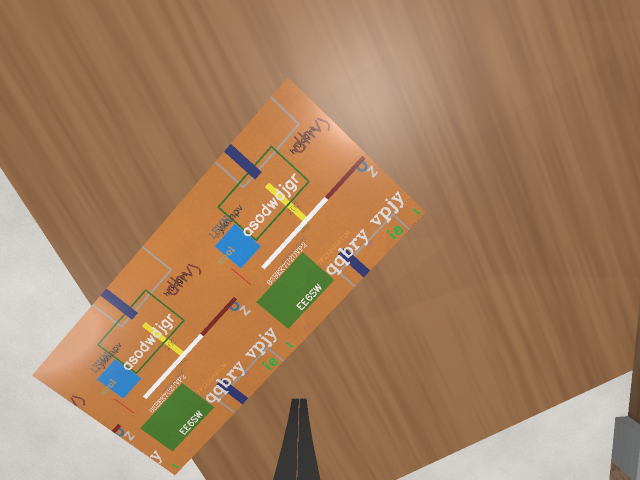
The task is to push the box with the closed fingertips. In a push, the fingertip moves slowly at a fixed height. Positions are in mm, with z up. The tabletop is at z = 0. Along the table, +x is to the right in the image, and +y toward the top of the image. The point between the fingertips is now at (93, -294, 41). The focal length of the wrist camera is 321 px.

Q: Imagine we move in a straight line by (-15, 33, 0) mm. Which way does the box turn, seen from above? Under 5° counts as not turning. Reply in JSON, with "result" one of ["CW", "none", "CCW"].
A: {"result": "none"}

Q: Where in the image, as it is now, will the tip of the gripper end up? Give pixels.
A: (252, 318)

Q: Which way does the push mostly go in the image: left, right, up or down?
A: up

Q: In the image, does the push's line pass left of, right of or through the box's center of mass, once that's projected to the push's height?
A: Through it

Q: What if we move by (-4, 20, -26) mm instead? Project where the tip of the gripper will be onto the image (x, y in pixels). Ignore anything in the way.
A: (289, 321)
